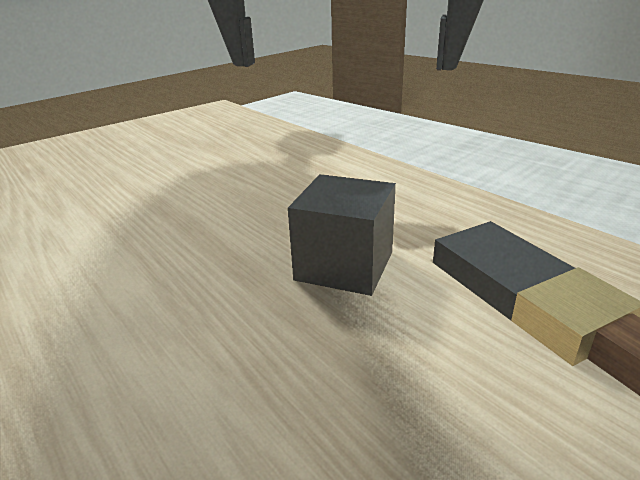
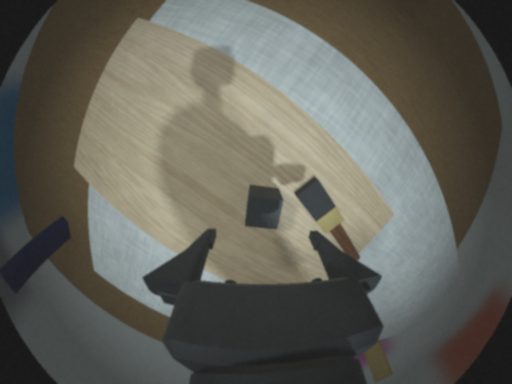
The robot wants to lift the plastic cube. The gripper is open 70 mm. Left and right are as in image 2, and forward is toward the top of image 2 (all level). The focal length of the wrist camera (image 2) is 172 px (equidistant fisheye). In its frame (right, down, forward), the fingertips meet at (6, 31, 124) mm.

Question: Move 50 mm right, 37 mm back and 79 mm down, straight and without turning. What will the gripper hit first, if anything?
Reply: The plastic cube

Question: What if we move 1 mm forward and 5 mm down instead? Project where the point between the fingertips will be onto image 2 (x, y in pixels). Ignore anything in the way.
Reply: (263, 228)

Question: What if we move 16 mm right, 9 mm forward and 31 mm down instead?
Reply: (280, 204)

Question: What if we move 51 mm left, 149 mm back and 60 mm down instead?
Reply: (226, 288)

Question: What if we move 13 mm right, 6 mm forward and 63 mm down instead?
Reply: (272, 194)
